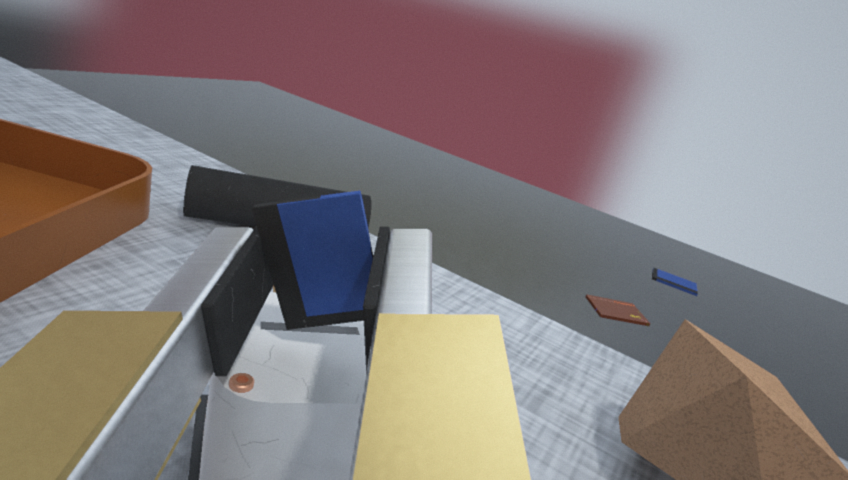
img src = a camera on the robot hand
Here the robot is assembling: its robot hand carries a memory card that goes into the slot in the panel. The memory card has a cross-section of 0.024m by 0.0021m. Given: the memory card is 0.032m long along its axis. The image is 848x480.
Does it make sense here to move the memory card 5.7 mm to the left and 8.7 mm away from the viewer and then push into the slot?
No. Tilt the memory card's back end 23° to the right, pivoting on its leading end. Turn it 17° anticlockwise, as seen from its back end. Then make that move, and guide it straight in.

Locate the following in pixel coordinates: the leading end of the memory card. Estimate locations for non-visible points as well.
(336, 322)

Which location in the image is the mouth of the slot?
(311, 328)

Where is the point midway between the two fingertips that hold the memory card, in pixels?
(325, 256)

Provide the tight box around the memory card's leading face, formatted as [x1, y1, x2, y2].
[286, 314, 385, 330]

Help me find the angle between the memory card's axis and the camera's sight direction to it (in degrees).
60°

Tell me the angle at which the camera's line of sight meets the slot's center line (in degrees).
58°

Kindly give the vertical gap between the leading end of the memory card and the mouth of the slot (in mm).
8.5 mm

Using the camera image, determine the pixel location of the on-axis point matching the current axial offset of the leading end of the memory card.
(316, 300)

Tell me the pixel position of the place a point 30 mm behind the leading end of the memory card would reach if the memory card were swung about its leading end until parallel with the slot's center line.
(361, 208)

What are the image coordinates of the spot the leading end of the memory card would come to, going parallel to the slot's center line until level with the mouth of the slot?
(329, 351)
